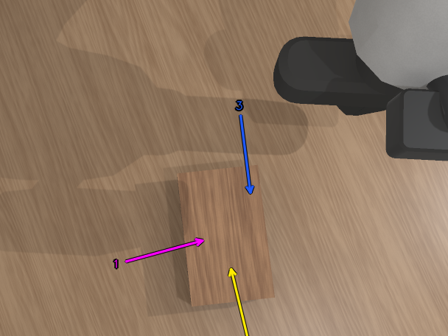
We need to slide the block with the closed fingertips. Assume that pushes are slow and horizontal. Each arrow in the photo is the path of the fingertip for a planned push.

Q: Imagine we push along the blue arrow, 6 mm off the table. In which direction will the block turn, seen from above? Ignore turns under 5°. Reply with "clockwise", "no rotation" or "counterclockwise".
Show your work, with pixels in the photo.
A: The push goes from (240, 115) to (250, 192).
In the photo, it goes mostly down.
The center of mass is at (223, 236).
The push's line passes right of the center of mass.
Pushing down, right of the center of mass, turns it clockwise.
Answer: clockwise
